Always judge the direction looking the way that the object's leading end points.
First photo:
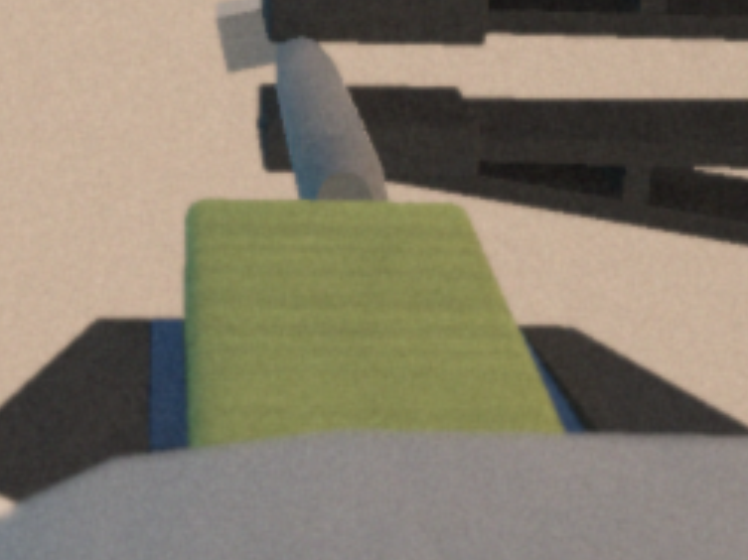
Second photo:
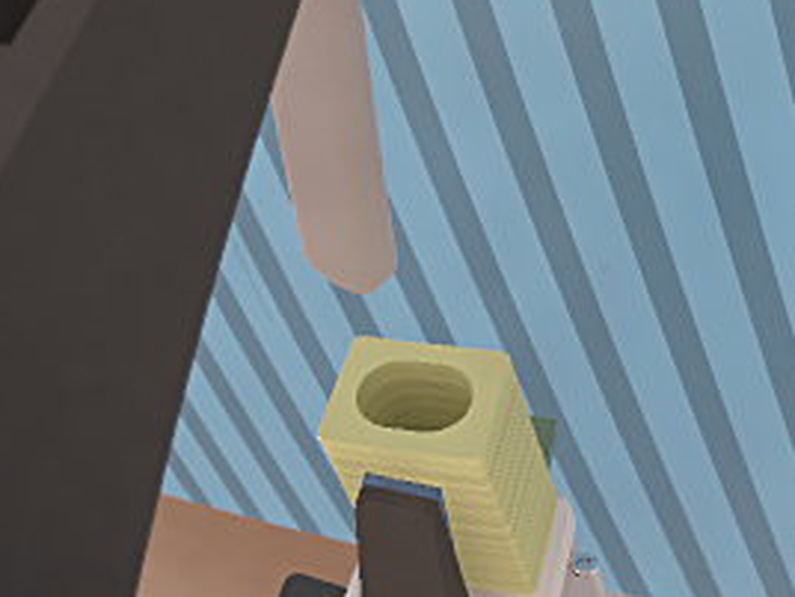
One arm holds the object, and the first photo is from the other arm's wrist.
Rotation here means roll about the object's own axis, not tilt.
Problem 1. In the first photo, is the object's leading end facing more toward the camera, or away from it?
toward

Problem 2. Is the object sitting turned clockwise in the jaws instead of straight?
yes

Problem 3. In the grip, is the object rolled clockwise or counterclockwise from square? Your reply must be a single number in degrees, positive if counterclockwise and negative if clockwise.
-14

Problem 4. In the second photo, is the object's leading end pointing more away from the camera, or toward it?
away
